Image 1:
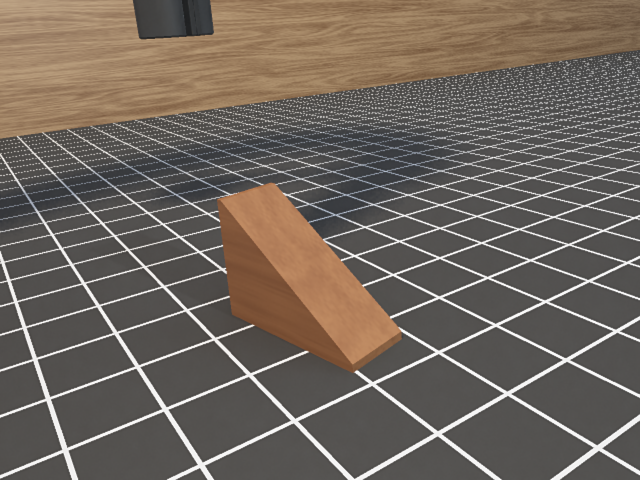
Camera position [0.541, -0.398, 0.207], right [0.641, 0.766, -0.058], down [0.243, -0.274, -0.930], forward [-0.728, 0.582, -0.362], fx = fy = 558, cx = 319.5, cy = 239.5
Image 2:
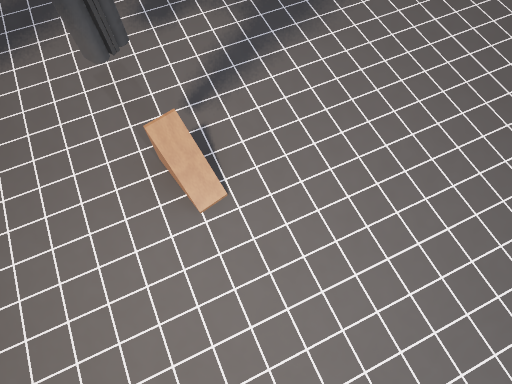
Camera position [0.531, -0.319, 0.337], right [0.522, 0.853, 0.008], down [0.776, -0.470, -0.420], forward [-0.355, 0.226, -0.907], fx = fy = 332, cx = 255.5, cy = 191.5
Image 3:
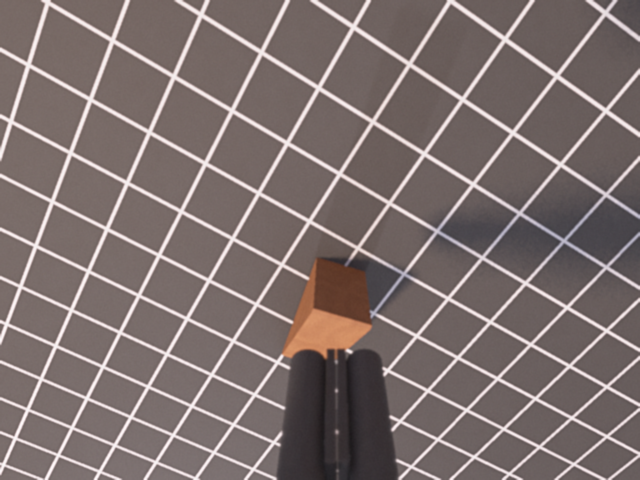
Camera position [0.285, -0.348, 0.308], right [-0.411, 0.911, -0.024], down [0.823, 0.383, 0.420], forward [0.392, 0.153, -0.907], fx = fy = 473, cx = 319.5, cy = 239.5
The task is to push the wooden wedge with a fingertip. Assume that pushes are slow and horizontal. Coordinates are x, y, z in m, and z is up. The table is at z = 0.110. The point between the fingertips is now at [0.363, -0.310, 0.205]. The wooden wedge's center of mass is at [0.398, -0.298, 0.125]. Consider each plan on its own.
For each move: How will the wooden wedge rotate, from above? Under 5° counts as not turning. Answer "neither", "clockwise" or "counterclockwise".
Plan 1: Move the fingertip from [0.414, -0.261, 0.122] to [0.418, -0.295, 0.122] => clockwise
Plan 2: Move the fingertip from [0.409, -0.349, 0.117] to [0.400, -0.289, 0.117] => counterclockwise
